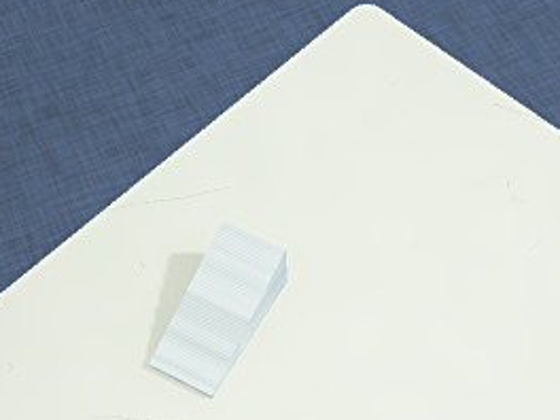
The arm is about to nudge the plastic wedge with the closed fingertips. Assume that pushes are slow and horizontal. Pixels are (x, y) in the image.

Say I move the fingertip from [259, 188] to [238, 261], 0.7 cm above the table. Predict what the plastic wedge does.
It slides along with almost no turn.

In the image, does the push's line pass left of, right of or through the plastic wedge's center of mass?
Through it

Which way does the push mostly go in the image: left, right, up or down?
down
